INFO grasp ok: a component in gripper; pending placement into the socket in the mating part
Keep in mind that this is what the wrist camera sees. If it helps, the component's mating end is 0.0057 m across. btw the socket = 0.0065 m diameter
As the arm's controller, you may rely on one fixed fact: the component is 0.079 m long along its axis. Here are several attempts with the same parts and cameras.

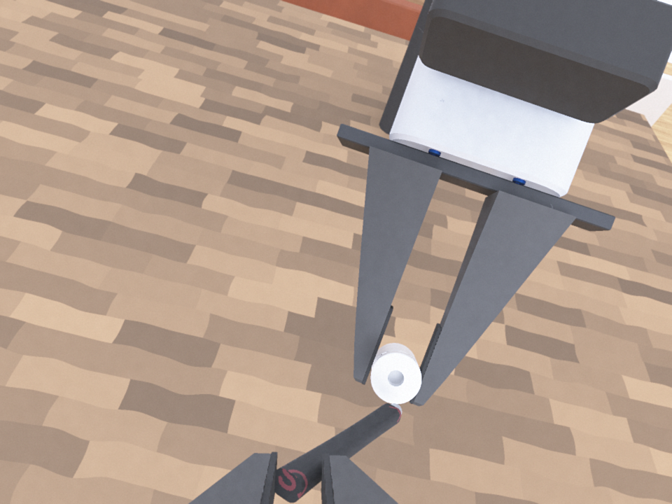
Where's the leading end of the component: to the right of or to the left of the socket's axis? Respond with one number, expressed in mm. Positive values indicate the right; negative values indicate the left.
-0.6
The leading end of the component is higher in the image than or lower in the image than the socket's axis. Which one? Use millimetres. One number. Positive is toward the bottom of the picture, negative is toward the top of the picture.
10.4
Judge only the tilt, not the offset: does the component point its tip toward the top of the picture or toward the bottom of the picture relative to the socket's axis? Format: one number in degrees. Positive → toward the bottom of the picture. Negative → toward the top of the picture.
2
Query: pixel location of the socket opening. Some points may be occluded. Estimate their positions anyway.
(395, 378)
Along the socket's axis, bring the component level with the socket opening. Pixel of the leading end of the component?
(394, 404)

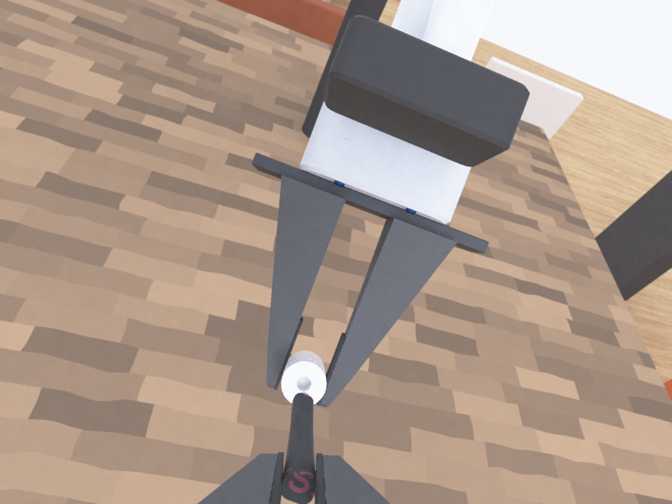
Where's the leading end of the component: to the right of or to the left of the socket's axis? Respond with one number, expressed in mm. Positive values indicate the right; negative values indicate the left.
0.0
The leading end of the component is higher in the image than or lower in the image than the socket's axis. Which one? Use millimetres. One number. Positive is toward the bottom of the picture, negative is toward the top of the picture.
0.0
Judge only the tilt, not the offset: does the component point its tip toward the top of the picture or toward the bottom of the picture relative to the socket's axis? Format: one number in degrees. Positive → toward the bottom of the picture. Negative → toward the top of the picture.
0
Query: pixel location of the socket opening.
(303, 384)
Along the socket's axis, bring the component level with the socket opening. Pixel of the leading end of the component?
(303, 384)

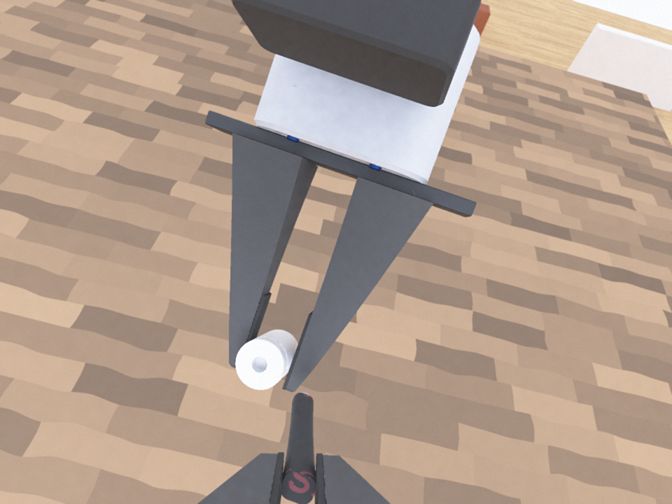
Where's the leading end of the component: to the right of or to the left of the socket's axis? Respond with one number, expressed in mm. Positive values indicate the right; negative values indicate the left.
18.2
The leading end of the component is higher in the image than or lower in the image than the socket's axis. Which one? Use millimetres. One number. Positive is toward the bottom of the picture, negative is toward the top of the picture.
12.7
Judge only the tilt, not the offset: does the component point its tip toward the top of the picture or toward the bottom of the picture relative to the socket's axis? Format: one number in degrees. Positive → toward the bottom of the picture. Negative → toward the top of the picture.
1
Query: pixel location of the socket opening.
(259, 364)
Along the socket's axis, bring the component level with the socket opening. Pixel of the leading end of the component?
(303, 398)
